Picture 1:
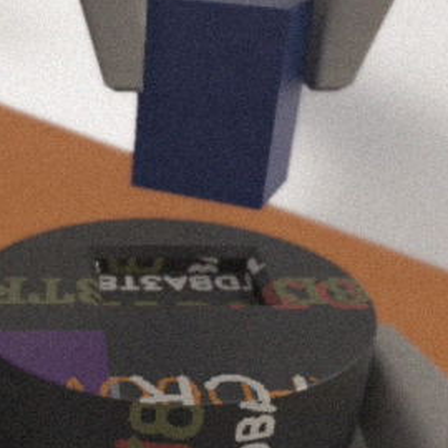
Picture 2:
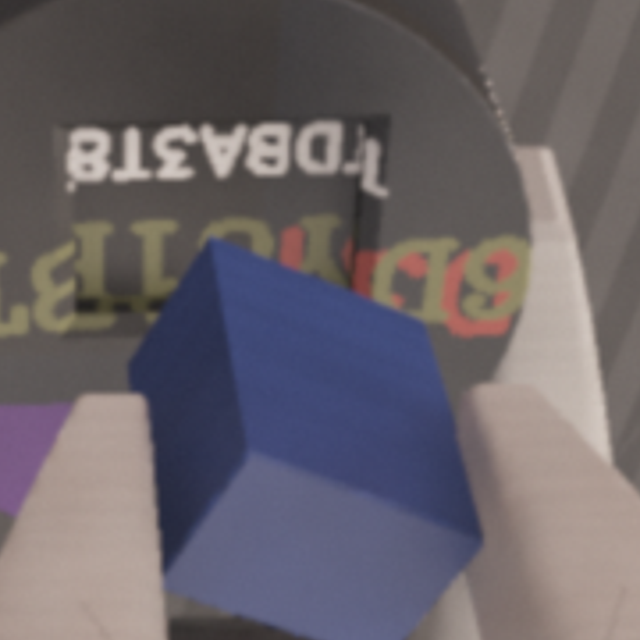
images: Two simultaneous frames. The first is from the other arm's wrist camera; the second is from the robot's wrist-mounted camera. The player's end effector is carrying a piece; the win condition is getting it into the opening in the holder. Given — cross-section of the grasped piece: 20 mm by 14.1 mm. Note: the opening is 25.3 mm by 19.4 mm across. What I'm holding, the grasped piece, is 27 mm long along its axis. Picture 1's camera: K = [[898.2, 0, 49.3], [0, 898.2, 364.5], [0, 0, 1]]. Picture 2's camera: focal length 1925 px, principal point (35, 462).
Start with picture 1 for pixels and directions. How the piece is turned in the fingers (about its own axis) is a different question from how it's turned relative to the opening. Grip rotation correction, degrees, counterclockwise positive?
+27°
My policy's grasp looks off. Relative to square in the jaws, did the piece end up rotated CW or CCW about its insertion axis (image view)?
CW
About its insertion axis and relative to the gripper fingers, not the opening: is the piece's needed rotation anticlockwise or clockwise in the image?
anticlockwise
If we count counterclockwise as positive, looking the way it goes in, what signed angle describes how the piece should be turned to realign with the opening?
27°
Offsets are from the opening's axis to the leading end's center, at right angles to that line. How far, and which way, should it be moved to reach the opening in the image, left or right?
3.4 mm left
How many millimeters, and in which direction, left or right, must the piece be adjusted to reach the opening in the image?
3.4 mm, left
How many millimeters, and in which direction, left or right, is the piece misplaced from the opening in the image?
3.4 mm, right
